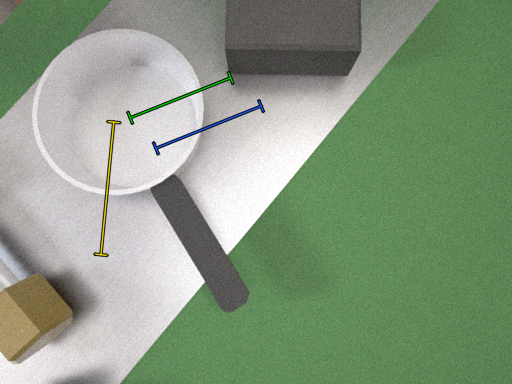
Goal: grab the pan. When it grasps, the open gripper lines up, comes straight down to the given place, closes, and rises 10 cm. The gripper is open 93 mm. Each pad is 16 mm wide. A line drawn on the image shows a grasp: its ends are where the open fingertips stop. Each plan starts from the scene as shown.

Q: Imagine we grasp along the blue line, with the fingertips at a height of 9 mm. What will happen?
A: It swings in the fingers, since they grip too far from its center of mass.

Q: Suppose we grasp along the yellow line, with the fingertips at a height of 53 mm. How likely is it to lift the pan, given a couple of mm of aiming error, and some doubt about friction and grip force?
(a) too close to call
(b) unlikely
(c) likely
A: b
